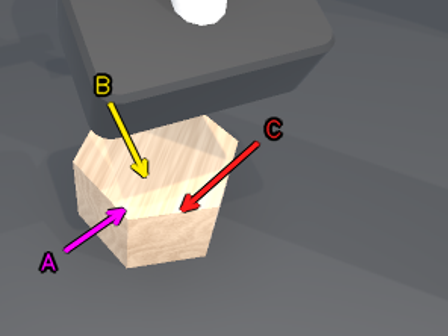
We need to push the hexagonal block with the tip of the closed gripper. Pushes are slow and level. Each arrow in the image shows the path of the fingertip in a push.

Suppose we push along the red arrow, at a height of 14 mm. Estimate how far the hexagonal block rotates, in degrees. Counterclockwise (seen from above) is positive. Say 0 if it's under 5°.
-31
